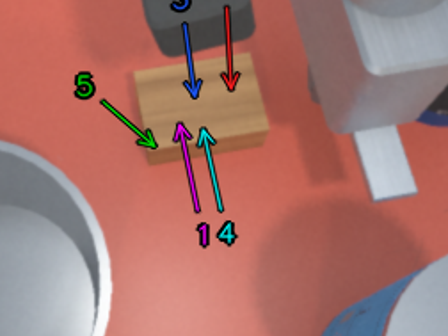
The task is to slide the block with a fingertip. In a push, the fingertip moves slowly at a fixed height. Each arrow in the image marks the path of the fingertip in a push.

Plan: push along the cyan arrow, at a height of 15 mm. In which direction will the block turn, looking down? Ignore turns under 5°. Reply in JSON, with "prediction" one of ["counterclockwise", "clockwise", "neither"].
{"prediction": "neither"}
